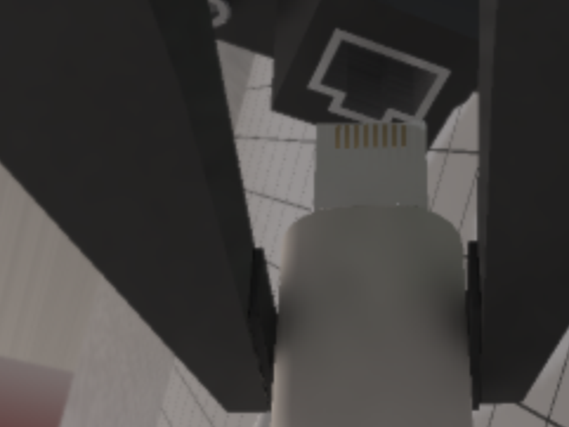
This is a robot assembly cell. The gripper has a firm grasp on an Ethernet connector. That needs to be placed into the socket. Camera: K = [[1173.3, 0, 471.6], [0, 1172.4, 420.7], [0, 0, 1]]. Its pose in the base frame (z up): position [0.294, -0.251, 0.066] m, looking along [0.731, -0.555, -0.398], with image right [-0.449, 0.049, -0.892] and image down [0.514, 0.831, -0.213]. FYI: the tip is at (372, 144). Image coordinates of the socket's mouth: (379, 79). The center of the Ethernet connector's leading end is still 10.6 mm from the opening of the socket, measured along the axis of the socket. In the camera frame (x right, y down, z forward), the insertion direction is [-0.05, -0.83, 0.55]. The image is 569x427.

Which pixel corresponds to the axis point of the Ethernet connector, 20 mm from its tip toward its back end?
(372, 284)
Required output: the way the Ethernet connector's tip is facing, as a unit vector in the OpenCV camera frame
[-0.05, -0.83, 0.56]
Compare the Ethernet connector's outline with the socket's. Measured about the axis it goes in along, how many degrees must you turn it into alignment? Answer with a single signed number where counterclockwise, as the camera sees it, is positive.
-26 degrees
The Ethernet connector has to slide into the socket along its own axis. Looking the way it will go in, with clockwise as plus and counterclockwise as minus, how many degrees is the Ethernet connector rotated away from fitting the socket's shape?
-26°
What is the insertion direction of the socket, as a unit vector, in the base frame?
[0.00, -1.00, 0.00]
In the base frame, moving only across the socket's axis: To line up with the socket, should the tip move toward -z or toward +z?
-z
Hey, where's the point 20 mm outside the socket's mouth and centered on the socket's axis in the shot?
(380, 206)
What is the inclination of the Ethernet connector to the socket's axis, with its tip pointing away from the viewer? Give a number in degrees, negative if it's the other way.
0
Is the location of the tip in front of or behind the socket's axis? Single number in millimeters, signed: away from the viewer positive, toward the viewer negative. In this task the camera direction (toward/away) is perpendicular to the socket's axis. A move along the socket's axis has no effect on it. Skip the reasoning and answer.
0.1
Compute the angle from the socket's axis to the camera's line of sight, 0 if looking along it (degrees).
40
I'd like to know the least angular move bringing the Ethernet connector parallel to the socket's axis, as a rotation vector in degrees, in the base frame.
[0, 0, 0]
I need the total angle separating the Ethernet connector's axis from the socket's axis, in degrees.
0
